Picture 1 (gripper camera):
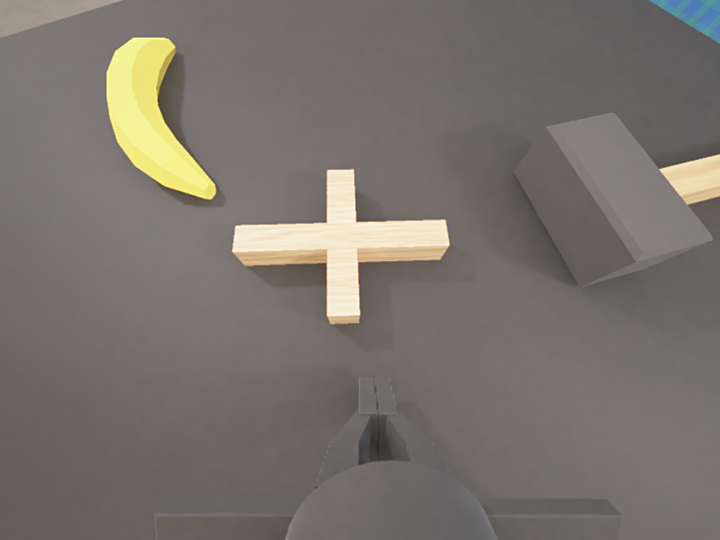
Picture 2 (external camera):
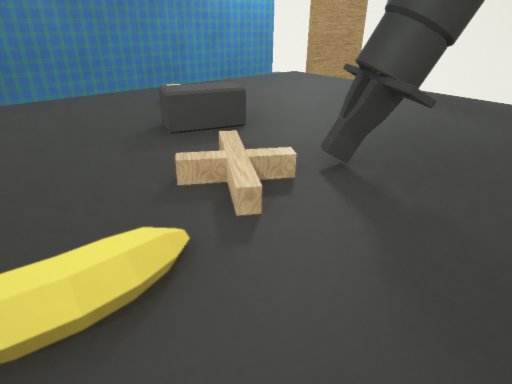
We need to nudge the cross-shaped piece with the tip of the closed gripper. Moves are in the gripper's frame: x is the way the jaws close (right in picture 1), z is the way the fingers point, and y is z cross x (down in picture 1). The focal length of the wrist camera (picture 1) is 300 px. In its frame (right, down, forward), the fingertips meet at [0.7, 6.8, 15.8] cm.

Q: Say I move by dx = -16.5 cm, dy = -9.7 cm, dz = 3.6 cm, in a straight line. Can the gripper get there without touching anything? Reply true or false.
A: true
